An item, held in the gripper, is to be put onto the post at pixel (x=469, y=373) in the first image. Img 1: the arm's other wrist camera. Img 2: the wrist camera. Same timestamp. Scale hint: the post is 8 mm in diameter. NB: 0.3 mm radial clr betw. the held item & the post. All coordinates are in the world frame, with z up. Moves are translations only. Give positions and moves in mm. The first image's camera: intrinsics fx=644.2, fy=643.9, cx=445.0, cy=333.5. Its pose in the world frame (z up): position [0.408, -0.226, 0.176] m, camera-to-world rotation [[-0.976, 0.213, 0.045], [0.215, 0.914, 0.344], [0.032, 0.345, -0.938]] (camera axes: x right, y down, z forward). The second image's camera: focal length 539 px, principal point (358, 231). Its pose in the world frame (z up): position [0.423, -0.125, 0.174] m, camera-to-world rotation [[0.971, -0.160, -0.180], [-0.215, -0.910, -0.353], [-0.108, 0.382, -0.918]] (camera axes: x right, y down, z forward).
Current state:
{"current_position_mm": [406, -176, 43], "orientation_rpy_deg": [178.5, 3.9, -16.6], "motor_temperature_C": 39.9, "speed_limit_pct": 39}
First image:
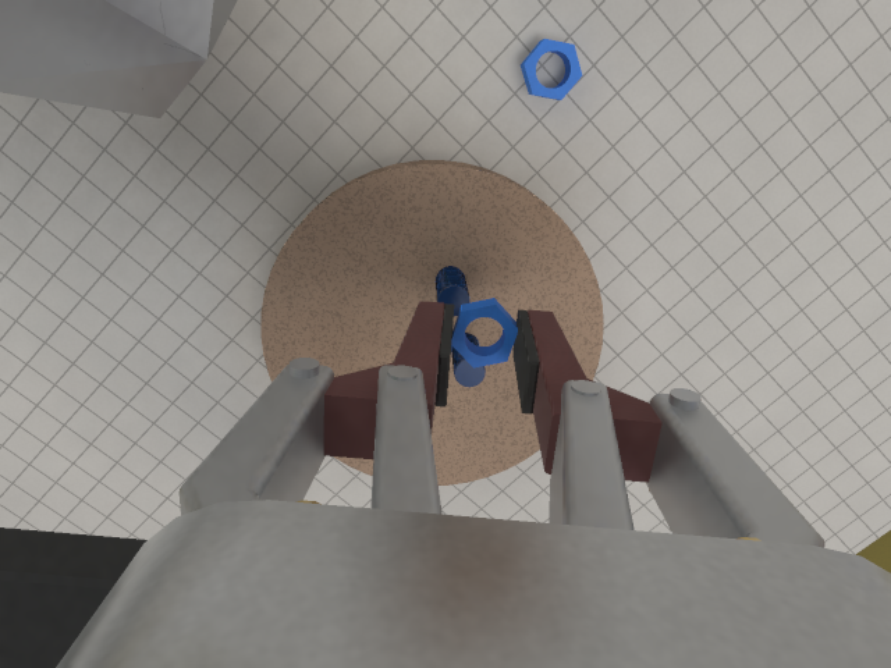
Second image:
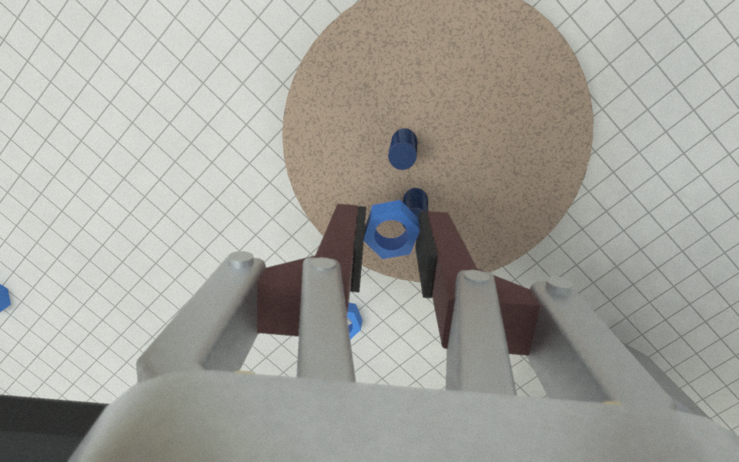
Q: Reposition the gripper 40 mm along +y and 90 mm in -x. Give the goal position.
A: [316, -136, 43]
